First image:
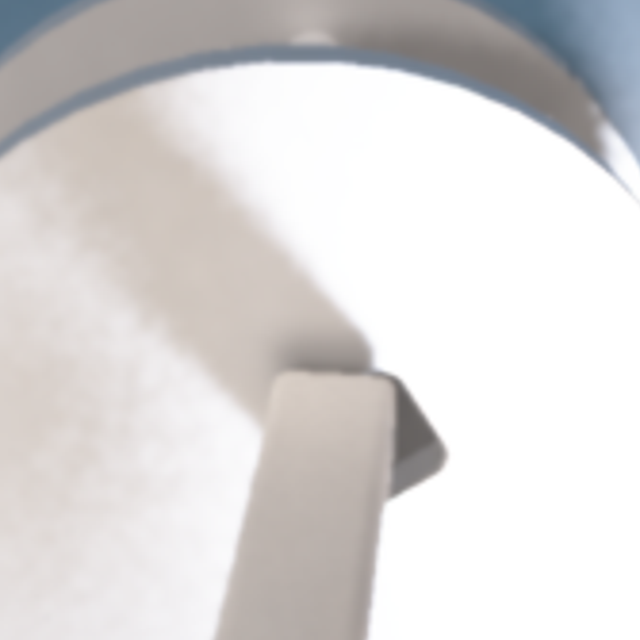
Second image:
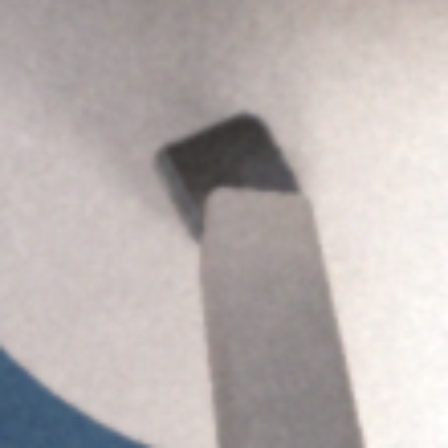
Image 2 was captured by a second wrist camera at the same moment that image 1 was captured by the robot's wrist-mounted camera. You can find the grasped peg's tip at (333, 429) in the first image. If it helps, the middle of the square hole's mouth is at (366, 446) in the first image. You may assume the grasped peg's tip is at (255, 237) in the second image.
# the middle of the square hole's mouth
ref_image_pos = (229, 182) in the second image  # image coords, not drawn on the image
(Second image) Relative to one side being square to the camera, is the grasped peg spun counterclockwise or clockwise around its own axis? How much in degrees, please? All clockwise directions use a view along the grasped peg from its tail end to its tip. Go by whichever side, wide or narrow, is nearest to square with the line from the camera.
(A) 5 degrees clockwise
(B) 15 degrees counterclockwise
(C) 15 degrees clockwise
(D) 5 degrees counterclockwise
C
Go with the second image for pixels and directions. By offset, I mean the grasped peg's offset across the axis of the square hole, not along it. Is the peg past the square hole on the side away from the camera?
Yes
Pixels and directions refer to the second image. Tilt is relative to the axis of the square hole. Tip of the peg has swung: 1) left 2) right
1
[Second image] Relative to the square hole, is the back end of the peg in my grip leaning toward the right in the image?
Yes
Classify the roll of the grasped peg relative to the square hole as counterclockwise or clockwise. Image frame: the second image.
Clockwise
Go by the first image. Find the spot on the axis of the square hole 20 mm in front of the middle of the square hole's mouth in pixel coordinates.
(386, 591)
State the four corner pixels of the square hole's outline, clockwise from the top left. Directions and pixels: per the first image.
(277, 430), (388, 366), (453, 462), (344, 522)
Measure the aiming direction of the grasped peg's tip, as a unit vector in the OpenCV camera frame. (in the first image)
[0.14, -0.52, 0.84]
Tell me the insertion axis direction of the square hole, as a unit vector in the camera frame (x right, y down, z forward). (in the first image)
[0.00, -0.54, 0.84]
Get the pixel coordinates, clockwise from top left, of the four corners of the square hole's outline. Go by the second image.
(151, 155), (255, 111), (305, 208), (204, 249)
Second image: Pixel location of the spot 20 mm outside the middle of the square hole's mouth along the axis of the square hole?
(211, 298)
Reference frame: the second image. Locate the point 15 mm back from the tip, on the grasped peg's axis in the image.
(270, 333)
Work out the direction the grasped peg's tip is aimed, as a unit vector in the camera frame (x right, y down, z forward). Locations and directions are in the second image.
[-0.13, -0.57, 0.81]
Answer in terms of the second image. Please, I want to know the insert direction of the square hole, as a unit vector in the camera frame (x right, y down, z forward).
[0.00, -0.54, 0.84]
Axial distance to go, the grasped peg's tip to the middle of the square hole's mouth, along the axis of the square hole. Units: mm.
3.2 mm
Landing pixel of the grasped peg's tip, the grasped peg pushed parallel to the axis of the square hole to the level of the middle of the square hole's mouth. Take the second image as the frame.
(257, 220)
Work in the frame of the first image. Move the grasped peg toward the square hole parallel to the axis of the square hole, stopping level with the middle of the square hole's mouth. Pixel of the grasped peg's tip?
(330, 408)
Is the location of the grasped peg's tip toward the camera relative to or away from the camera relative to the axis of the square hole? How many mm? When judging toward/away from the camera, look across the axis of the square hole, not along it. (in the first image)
3.5 mm toward
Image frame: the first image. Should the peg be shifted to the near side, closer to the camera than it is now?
No
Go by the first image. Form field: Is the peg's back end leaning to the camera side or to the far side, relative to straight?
The back end leans 2° to the camera side.
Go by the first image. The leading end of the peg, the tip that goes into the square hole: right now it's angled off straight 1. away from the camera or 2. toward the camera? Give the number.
1
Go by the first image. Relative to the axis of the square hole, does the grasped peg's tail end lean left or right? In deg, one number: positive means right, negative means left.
-8
